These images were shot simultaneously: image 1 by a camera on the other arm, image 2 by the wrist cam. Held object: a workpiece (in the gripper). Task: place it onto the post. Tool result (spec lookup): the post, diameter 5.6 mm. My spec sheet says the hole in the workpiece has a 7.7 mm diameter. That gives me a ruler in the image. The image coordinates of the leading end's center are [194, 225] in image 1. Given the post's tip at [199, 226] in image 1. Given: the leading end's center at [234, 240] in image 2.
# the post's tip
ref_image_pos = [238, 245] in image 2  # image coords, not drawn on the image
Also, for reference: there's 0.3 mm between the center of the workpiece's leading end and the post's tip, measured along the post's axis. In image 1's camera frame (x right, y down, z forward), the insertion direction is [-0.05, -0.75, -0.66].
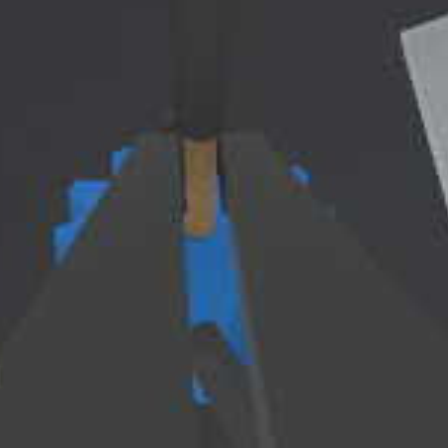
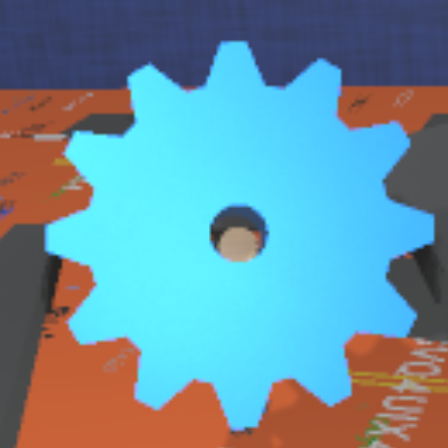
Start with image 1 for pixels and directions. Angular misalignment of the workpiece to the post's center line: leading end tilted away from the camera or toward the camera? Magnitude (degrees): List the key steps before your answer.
Leading end at [194, 225]
10 mm back along its center line: [194, 262]
If it were straight, that would be at [194, 262]
The difference has a component of 0.1 px away from the camera
At about 3.9 px/mm, that's 0.1 / 3.9 = 0.0 mm
Its back end leans asin(0.0 / 10) = 0° that way
Answer: 0 degrees
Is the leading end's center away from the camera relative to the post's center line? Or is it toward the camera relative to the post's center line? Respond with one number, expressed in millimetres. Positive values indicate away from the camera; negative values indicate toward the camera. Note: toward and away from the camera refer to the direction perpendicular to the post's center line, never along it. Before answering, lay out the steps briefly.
Leading end at [194, 225], post at [199, 226]
Gap along the axis ≈ 0.3 mm
Pushed straight on, it lands at [194, 224]
Its miss has a component of 1.9 px away from the camera
Scale that way ≈ 3.9 px/mm
Offset = 1.9 / 3.9 = 0.5 mm
Answer: +0.5
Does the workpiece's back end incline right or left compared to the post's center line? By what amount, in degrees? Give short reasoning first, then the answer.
Leading end at [194, 225]
10 mm back along its center line: [194, 262]
If it were straight, that would be at [194, 262]
The difference has a component of 0.3 px left
At about 5.31 px/mm, that's 0.3 / 5.31 = 0.1 mm
Its back end leans asin(0.1 / 10) = 1° that way, so its leading end points right
Answer: left, 1 degree
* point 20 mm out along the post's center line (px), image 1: [198, 298]
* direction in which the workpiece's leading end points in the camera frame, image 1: [-0.04, -0.75, -0.66]
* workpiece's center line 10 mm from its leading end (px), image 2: [236, 237]
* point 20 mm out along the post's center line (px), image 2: [243, 239]
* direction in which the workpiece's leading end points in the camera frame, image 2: [0.05, 0.05, 1.00]
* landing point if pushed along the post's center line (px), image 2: [234, 241]
